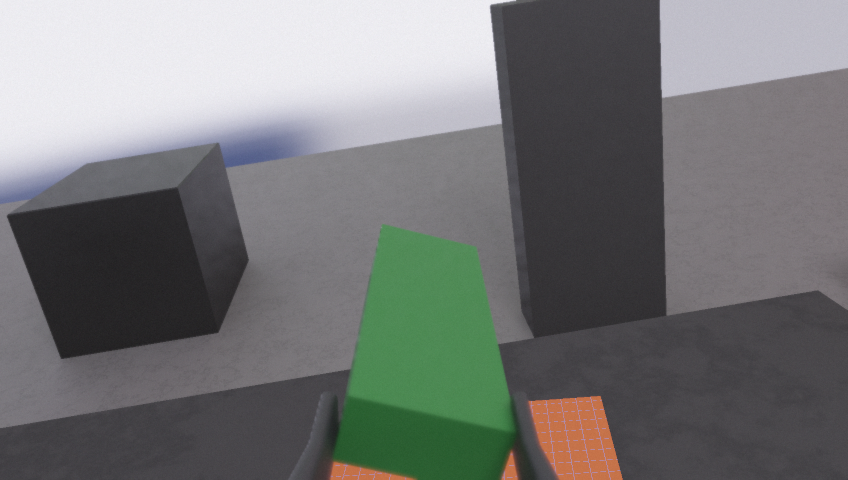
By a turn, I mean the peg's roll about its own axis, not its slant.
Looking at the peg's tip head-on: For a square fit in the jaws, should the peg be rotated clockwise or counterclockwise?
Clockwise
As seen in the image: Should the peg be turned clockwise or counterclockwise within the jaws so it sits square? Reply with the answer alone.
Counterclockwise
